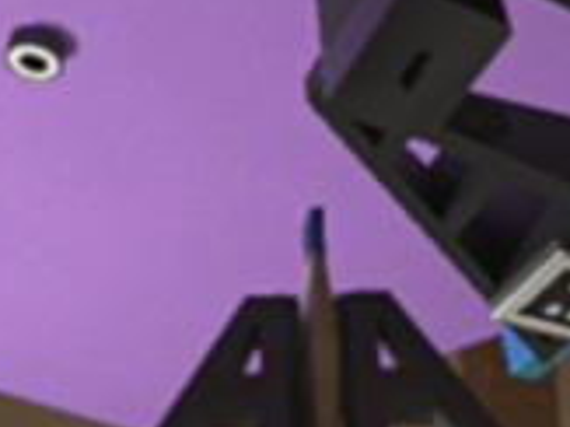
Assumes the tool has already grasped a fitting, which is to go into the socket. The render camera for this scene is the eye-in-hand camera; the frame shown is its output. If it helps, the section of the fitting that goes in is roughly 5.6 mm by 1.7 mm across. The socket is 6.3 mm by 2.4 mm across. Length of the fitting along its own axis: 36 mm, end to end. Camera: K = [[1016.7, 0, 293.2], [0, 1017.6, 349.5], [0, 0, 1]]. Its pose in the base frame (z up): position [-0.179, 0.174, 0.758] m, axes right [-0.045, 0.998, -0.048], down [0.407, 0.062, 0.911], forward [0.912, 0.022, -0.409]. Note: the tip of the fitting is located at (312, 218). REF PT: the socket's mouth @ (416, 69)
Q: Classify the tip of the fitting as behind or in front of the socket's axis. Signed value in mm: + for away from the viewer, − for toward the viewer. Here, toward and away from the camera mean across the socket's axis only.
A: +16.0
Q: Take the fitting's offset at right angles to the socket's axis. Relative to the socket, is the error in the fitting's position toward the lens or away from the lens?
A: Away from the lens
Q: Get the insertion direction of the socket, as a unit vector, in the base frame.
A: [0.19, -0.09, -0.98]
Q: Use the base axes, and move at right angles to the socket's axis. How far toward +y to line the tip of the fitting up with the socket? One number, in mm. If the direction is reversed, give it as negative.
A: +10.7
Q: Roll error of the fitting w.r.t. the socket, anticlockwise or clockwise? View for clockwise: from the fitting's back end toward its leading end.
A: anticlockwise
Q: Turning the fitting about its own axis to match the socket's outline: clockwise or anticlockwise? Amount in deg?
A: 14° clockwise
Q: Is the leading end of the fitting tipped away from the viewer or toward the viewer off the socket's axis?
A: toward
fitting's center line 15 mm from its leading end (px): (316, 319)
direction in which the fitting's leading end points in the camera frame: [-0.03, -0.84, 0.54]
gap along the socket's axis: 5.4 mm
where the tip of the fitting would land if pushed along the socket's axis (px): (309, 186)
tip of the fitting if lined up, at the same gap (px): (422, 102)
